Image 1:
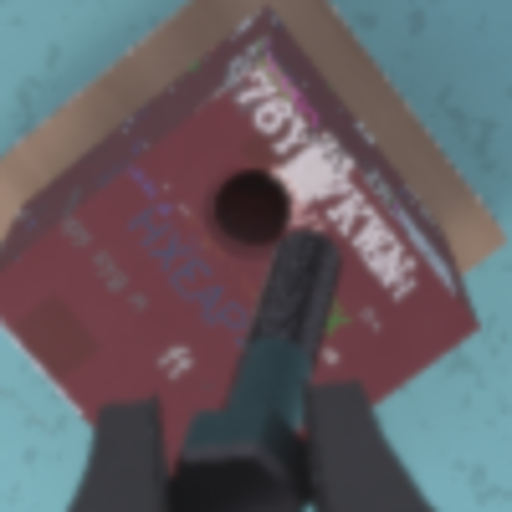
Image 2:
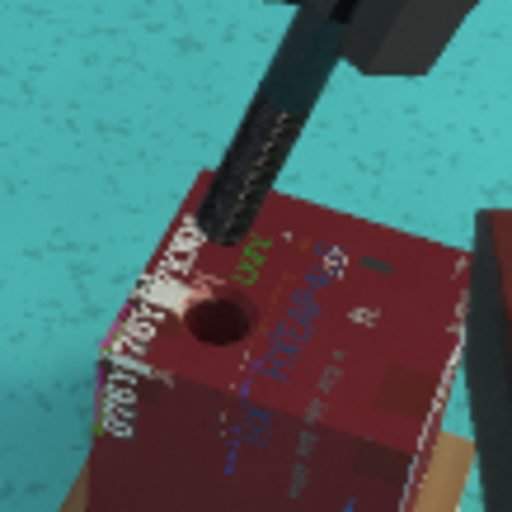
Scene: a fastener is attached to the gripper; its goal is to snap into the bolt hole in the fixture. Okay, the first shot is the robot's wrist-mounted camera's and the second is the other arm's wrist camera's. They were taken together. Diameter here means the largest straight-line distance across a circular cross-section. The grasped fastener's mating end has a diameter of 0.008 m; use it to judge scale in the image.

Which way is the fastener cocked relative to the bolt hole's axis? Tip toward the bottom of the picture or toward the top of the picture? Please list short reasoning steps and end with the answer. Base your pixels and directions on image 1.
Tip at (308, 258)
30 mm back along its center line: (266, 395)
If it were straight, that would be at (315, 341)
The difference has a component of 58.1 px toward the bottom of the picture
At about 9.74 px/mm, that's 58.1 / 9.74 = 6.0 mm
Its back end leans asin(6.0 / 30) = 12° that way, so its tip points toward the top of the picture
So: Up
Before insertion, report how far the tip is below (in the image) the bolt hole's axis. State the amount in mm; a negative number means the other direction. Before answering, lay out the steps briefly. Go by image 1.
Tip at (308, 258), bolt hole at (253, 210)
Gap along the axis ≈ 10.2 mm
Pushed straight in, it lands at (306, 236)
Its miss has a component of 25.2 px toward the bottom of the picture
Scale that way ≈ 8.32 px/mm
Offset = 25.2 / 8.32 = 3.0 mm
So: 3.0
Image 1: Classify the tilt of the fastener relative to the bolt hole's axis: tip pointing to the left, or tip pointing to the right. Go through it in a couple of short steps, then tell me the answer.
Tip at (308, 258)
30 mm back along its center line: (266, 395)
If it were straight, that would be at (315, 341)
The difference has a component of 48.2 px to the left
At about 10.27 px/mm, that's 48.2 / 10.27 = 4.7 mm
Its back end leans asin(4.7 / 30) = 9° that way, so its tip points to the right
So: Right
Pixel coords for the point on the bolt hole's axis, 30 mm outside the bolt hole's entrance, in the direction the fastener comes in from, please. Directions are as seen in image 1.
(251, 281)
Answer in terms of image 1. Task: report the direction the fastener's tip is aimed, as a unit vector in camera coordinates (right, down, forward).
[0.15, -0.56, 0.82]
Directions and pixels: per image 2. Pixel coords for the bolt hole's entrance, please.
(217, 314)
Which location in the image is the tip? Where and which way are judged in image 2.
(219, 226)
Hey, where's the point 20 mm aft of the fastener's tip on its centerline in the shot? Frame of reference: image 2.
(273, 122)
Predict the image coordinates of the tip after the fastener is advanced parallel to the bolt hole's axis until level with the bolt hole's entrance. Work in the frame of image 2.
(212, 279)
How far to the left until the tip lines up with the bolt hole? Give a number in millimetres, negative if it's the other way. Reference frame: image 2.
-1.4
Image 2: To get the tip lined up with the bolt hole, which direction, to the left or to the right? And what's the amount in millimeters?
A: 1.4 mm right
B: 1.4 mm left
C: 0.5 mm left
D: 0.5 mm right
A
